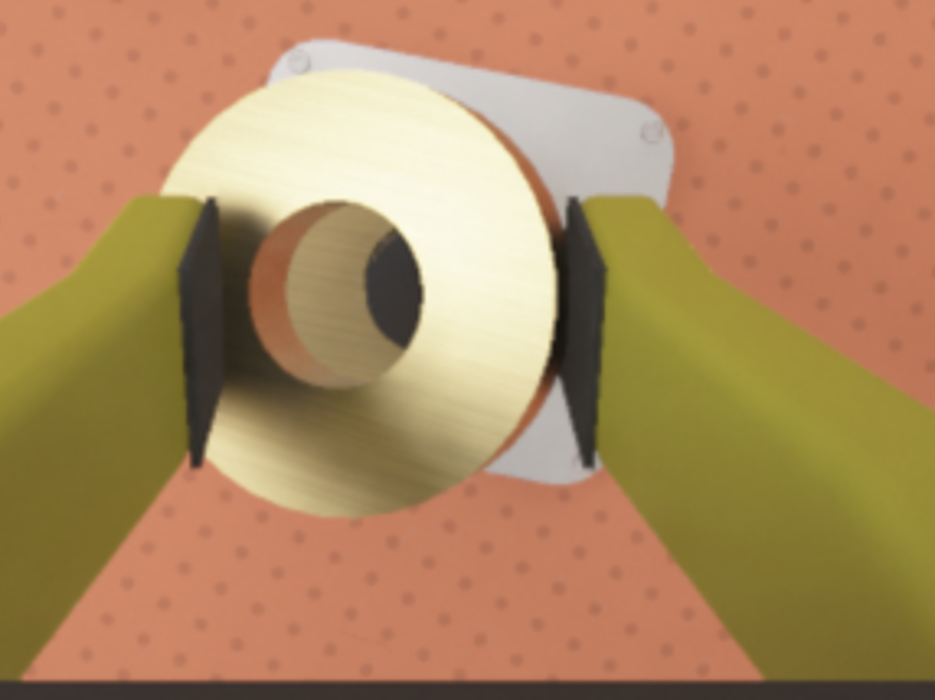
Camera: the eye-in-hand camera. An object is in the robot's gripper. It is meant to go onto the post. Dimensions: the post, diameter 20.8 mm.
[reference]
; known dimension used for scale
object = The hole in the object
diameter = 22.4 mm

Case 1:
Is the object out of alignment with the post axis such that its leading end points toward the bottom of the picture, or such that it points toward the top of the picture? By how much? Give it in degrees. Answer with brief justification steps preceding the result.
Leading end at (367, 291)
10 mm back along its center line: (337, 293)
If it were straight, that would be at (365, 297)
The difference has a component of 4.1 px toward the top of the picture
At about 8.42 px/mm, that's 4.1 / 8.42 = 0.5 mm
Its back end leans asin(0.5 / 10) = 3° that way, so its leading end points toward the bottom of the picture
Answer: down, 3°
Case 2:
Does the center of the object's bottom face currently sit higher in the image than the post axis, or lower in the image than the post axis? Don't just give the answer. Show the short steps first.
Leading end at (367, 291), post at (427, 291)
Gap along the axis ≈ 53.6 mm
Pushed straight on, it lands at (373, 267)
Its miss has a component of 24.3 px toward the top of the picture
Scale that way ≈ 6.0 px/mm
Offset = 24.3 / 6.0 = 4.0 mm
Answer: higher
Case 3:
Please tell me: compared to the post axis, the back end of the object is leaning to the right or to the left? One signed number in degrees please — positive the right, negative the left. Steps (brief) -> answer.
Leading end at (367, 291)
10 mm back along its center line: (337, 293)
If it were straight, that would be at (365, 297)
The difference has a component of 28.6 px to the left
At about 8.44 px/mm, that's 28.6 / 8.44 = 3.4 mm
Its back end leans asin(3.4 / 10) = 20° that way, so its leading end points to the right
Answer: -20
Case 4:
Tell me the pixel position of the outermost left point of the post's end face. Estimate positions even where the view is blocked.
(365, 291)
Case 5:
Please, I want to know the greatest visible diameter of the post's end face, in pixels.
125 px
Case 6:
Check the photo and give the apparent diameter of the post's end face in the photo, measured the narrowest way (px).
123 px
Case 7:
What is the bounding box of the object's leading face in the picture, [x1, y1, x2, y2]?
[182, 82, 572, 501]
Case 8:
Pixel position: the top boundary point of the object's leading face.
(370, 81)
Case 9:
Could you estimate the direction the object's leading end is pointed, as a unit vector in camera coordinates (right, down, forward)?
[0.34, 0.00, 0.94]
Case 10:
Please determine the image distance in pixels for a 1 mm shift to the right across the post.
6.0
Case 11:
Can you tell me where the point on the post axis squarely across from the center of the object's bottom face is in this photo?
(439, 323)
